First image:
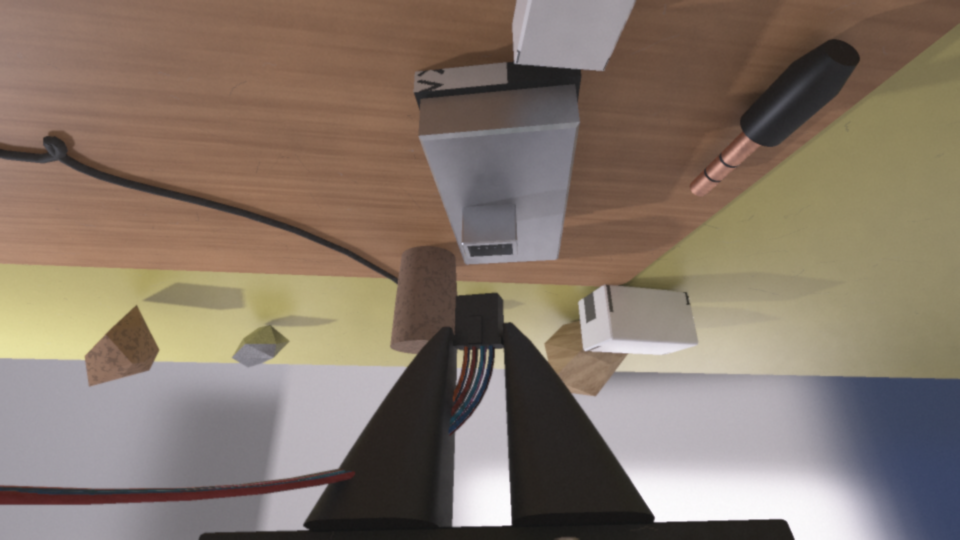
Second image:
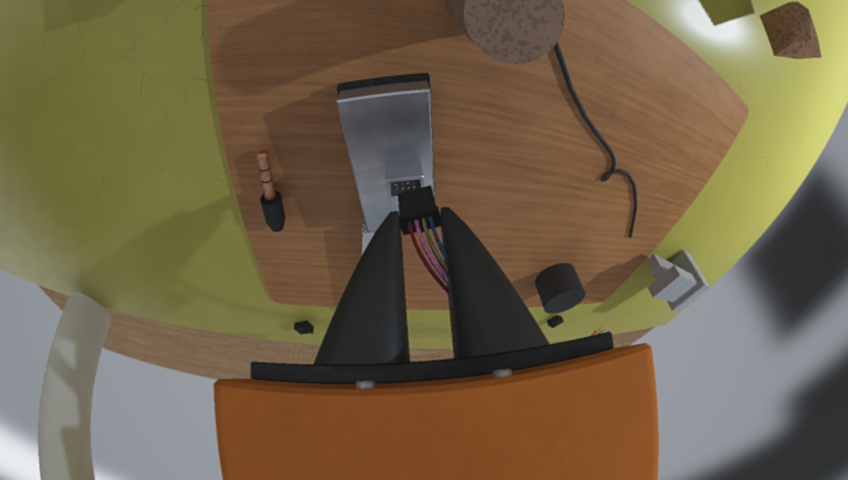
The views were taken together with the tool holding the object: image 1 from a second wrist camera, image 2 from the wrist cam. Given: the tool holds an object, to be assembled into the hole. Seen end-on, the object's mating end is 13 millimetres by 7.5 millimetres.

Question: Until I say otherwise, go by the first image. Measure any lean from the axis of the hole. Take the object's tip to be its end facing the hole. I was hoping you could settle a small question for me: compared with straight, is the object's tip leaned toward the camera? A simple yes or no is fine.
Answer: Yes

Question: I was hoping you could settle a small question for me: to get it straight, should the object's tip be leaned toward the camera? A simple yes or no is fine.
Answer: No

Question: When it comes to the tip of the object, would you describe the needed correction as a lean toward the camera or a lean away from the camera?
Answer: Away

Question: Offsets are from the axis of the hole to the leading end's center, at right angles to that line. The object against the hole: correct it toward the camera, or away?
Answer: toward the camera

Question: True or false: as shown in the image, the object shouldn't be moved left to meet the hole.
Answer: True
